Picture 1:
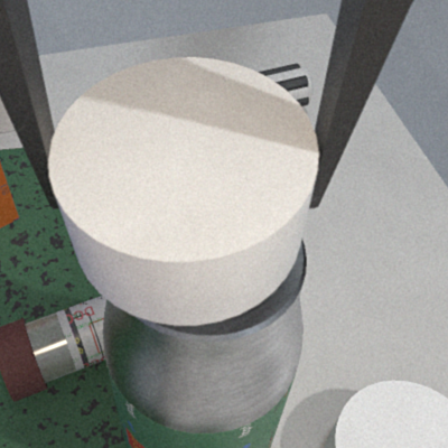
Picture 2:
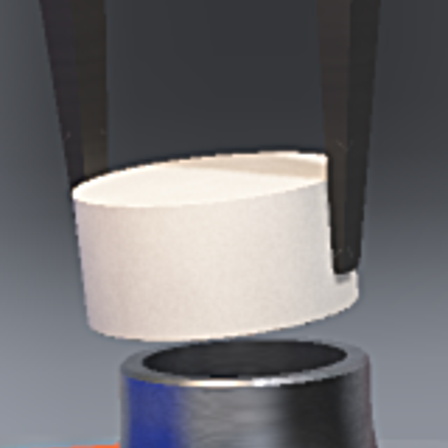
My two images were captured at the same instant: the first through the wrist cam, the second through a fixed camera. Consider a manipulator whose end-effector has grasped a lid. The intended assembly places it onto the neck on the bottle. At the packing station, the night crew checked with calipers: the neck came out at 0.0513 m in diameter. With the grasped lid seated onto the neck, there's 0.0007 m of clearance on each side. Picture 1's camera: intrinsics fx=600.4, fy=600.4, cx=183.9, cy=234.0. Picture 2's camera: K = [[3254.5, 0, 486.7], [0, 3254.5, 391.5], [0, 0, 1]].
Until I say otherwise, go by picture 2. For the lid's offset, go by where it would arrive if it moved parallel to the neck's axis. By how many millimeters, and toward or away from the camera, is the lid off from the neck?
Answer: 3 mm away from the camera.

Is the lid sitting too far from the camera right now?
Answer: Yes

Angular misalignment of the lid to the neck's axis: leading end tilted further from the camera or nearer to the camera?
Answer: further

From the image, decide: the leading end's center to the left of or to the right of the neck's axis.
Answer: left

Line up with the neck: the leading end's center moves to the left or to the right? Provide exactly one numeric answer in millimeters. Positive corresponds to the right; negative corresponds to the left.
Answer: +4
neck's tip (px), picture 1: [206, 249]
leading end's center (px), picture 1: [187, 222]
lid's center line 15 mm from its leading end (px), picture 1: [184, 183]
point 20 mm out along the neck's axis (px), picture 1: [208, 197]
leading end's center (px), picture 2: [223, 309]
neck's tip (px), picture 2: [244, 358]
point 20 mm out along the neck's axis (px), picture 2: [240, 261]
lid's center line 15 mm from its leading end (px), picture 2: [215, 237]
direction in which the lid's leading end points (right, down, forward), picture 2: [0.09, 0.97, 0.24]
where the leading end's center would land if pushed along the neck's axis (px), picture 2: [225, 355]
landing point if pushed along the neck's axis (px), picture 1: [186, 245]
